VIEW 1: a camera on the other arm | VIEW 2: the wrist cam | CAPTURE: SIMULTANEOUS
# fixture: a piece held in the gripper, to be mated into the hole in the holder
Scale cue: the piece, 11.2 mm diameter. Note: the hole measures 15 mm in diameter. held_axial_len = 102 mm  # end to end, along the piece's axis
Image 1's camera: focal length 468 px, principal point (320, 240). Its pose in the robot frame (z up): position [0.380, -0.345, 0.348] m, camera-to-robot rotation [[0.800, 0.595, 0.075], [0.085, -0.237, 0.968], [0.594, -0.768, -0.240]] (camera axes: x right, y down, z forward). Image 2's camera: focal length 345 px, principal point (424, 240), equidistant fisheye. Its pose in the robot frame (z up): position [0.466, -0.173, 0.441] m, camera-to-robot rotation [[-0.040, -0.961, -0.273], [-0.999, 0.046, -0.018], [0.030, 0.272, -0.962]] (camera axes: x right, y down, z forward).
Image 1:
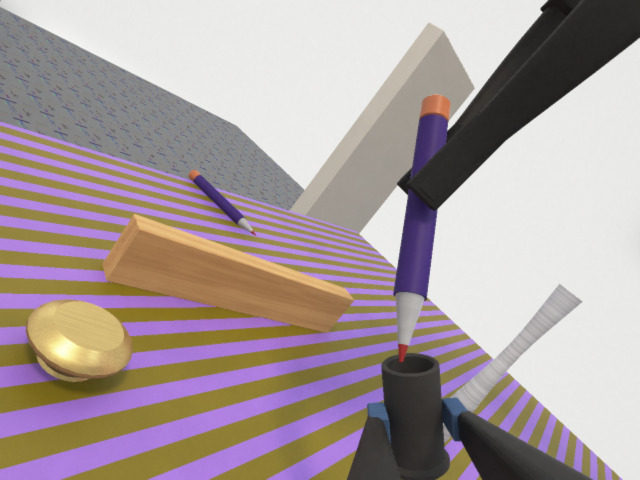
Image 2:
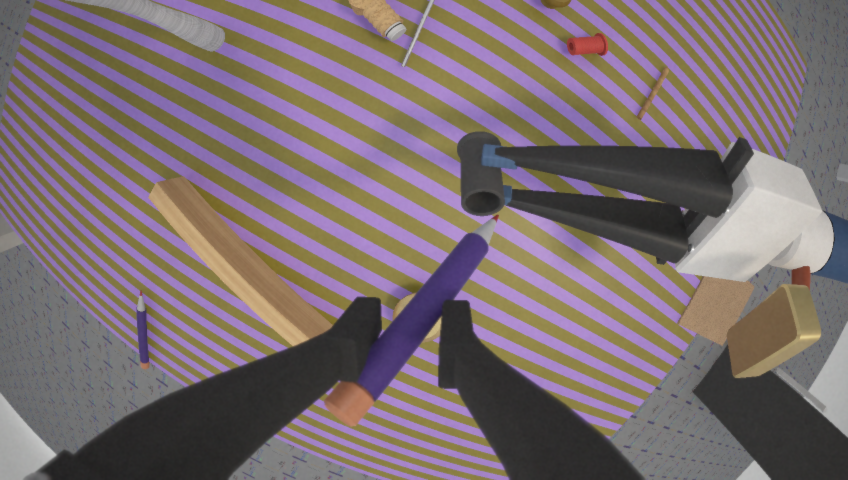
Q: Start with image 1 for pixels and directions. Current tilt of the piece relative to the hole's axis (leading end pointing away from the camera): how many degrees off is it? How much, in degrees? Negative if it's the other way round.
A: -31
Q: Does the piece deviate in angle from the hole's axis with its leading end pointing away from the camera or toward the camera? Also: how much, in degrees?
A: Toward, 31°
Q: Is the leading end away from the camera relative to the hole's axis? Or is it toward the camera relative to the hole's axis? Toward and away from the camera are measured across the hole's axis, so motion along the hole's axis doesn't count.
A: Toward
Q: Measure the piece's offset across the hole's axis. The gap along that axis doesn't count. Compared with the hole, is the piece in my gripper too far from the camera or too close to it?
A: It's too close to the camera.
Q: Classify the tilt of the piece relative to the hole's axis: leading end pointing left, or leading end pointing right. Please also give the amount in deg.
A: Left, 12°
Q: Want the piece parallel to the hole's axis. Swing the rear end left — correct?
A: Yes
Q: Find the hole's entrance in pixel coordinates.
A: (409, 363)
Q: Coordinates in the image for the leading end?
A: (400, 362)
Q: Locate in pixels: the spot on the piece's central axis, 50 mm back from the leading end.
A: (420, 220)
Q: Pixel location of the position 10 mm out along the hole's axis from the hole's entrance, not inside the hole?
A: (407, 334)
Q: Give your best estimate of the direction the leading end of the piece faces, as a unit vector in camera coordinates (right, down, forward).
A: [-0.20, 0.91, -0.36]
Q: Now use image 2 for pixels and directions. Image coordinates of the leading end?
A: (497, 215)
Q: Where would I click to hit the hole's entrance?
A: (482, 203)
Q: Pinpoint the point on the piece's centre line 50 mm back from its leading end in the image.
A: (438, 293)
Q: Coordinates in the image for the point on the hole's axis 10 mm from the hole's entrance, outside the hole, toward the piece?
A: (483, 223)
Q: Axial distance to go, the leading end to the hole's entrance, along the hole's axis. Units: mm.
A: 3.4 mm
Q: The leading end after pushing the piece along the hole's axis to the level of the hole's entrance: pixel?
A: (497, 209)
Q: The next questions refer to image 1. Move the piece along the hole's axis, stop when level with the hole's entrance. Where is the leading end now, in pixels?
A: (401, 372)
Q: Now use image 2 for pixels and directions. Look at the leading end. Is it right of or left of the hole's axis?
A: Right
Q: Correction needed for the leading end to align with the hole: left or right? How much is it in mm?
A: Left, 6.0 mm
